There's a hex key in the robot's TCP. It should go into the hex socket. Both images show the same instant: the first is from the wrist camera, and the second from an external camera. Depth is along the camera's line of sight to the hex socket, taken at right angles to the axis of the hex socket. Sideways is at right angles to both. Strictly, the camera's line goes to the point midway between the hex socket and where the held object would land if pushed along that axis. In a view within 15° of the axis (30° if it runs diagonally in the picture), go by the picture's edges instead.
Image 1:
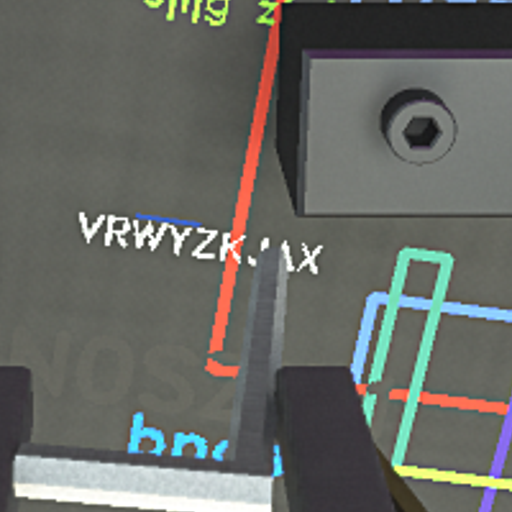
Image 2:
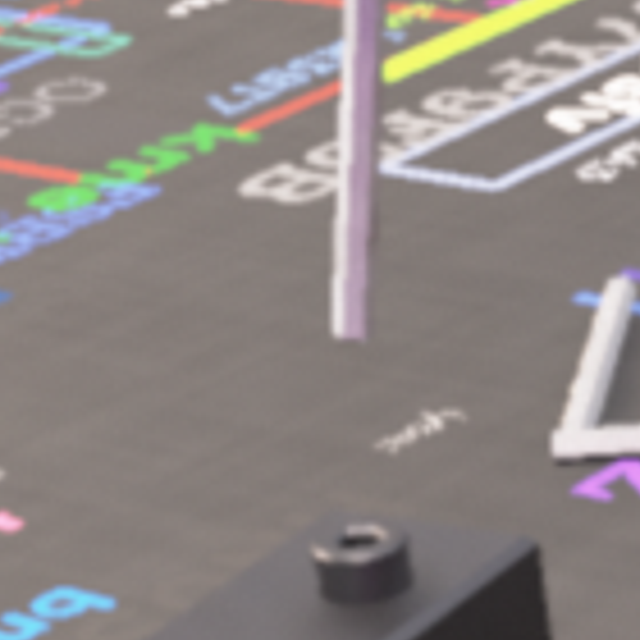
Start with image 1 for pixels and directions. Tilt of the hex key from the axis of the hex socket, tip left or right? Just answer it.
Right

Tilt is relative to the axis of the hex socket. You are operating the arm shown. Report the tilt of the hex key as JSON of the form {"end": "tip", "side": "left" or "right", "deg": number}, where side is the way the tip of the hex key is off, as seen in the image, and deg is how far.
{"end": "tip", "side": "right", "deg": 5}

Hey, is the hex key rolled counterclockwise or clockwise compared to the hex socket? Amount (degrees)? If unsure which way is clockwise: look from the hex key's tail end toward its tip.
0°

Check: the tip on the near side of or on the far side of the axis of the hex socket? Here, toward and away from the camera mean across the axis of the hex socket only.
Far side

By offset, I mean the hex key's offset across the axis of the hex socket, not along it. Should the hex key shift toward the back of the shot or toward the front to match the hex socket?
Toward the front

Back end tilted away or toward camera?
toward

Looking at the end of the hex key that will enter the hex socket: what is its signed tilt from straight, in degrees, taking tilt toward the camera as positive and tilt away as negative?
-10°

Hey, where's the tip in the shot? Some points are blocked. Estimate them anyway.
(272, 259)

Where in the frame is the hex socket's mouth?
(422, 133)

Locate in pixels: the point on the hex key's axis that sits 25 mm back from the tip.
(264, 329)

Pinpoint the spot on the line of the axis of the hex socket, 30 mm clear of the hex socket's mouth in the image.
(478, 216)

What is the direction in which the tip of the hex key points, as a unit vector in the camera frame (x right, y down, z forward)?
[0.15, -0.16, 0.98]

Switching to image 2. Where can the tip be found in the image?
(353, 335)

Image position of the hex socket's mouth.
(358, 537)

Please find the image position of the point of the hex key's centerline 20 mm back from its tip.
(360, 163)

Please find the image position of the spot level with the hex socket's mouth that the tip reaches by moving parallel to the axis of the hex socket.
(369, 441)

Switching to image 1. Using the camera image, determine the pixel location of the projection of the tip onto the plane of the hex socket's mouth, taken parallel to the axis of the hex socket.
(263, 221)

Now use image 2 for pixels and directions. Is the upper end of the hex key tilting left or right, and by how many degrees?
Right, 11 degrees

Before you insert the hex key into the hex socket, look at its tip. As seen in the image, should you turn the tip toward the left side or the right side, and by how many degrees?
The right side, 11 degrees
